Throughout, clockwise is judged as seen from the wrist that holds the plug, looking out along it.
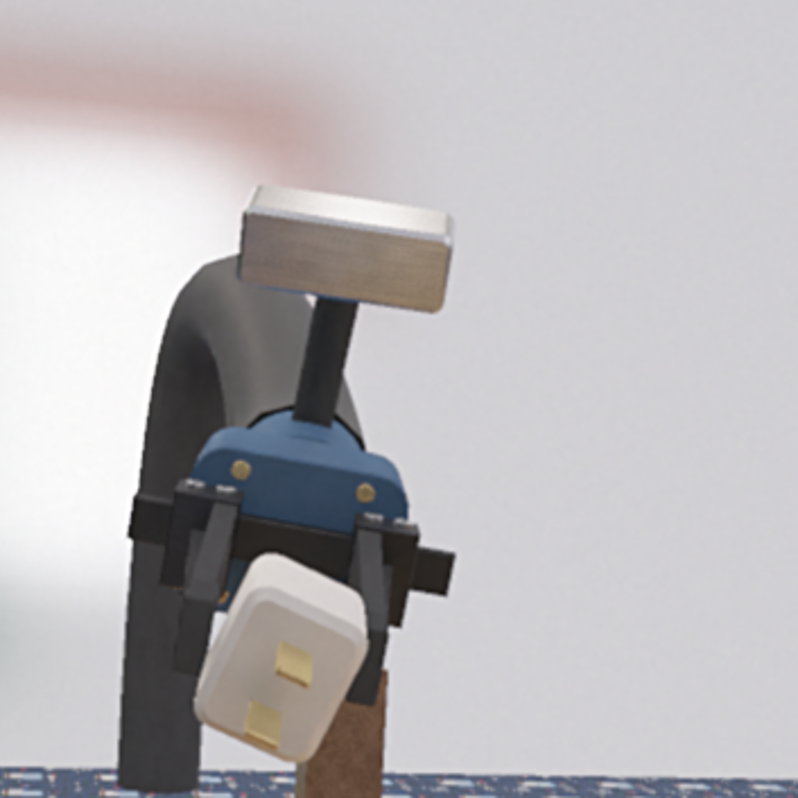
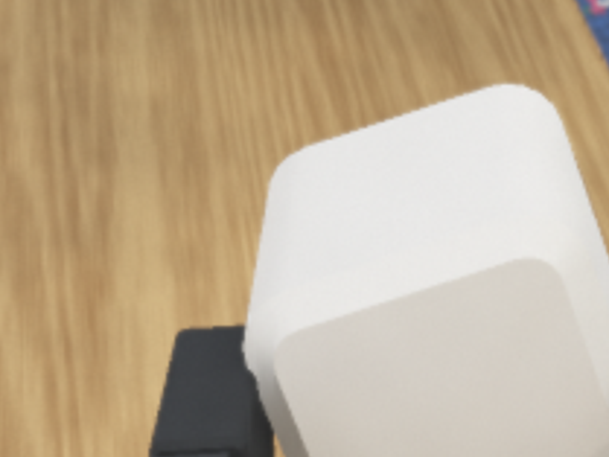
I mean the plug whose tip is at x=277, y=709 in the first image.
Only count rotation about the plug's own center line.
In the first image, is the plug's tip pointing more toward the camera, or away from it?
toward
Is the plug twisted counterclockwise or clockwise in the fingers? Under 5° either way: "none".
counterclockwise
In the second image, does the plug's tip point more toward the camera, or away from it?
away
